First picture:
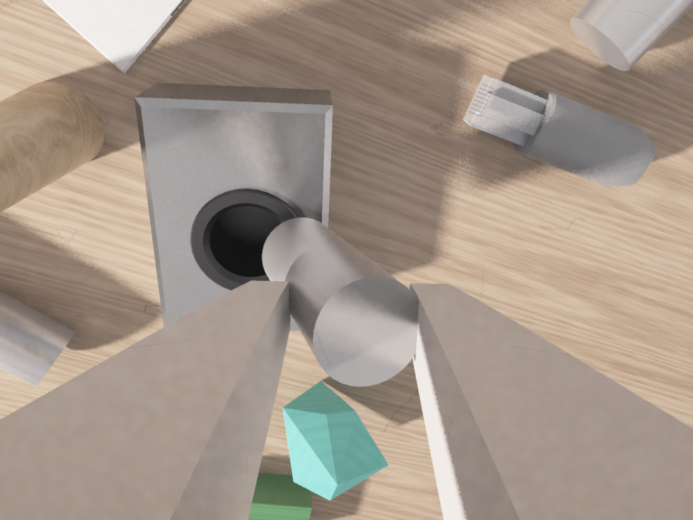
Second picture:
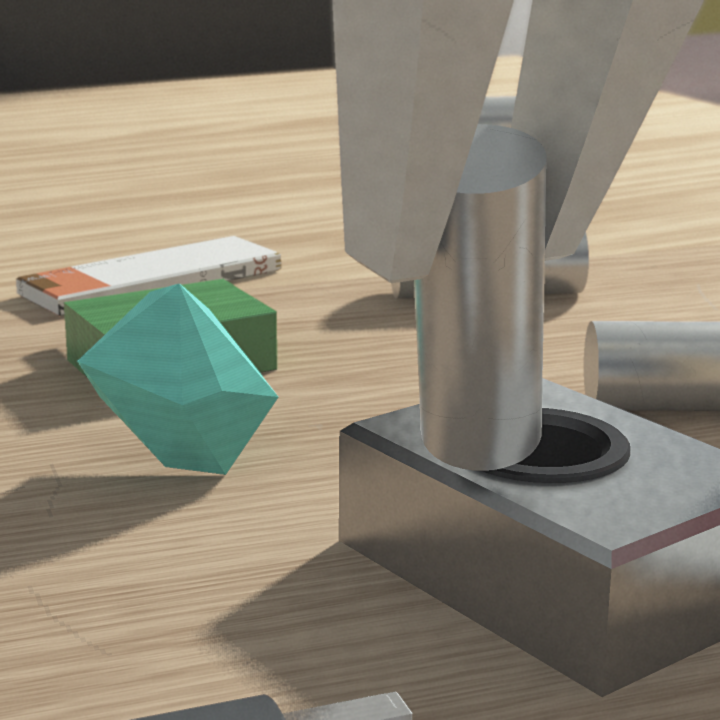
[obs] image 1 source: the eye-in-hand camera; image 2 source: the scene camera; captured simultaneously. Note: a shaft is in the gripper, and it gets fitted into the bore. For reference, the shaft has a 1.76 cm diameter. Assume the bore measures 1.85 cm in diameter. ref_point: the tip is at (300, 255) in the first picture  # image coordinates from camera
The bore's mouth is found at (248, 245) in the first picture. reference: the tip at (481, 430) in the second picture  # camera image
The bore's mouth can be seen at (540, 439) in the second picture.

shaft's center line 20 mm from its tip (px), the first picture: (324, 281)
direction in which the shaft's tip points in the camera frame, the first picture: [-0.31, -0.26, 0.91]
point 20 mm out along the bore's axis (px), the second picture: (547, 313)
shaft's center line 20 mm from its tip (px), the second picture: (479, 319)
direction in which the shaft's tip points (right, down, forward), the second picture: [0.06, 0.79, 0.61]
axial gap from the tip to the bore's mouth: 4.3 mm
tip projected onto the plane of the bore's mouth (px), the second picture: (480, 457)
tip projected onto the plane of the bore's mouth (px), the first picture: (300, 247)
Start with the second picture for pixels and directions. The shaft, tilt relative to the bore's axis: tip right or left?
right
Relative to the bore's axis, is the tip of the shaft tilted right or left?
right
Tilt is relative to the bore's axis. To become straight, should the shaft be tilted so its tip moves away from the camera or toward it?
It should be tilted so its tip moves toward the camera.
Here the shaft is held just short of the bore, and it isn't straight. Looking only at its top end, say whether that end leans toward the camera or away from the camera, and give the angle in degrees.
Toward the camera, 18°
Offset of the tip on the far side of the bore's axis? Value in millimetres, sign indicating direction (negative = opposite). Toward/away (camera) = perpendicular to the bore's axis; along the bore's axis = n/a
-8.3
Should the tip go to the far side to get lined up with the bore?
yes
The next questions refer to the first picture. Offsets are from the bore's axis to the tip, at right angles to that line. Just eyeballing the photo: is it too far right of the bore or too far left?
It's too far right.
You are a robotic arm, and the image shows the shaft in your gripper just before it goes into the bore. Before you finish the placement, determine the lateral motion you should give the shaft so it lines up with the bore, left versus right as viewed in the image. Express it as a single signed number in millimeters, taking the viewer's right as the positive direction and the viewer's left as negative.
-12.1 mm
